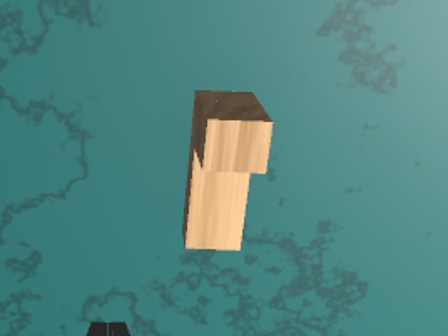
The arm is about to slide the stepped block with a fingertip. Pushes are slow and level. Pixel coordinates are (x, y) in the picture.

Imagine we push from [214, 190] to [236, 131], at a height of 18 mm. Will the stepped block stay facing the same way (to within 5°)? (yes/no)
yes

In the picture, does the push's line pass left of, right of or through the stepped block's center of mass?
Through it

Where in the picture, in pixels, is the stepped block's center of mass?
[222, 160]

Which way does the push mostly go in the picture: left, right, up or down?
up
